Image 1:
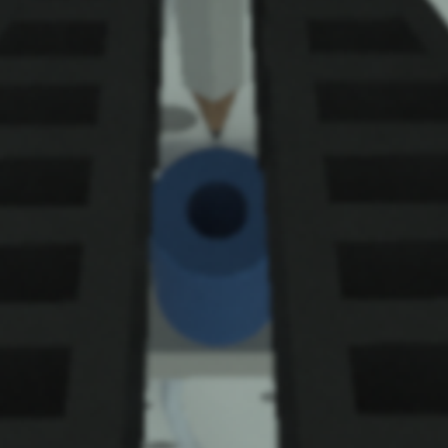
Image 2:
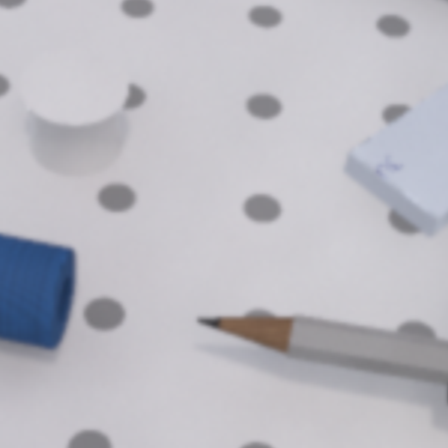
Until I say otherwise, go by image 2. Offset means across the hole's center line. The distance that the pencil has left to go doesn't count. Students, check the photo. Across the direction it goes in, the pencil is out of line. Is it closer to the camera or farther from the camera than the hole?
Closer
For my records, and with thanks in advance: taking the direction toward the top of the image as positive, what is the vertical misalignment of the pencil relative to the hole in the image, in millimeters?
+1 mm
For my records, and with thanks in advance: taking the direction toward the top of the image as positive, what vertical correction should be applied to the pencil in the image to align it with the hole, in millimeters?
-1 mm
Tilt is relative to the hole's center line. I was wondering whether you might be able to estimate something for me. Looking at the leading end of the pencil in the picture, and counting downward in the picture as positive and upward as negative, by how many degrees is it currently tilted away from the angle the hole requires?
+2°
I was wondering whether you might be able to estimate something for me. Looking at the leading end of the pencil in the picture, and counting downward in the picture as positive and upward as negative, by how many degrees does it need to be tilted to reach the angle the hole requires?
-2°
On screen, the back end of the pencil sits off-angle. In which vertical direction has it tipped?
Up
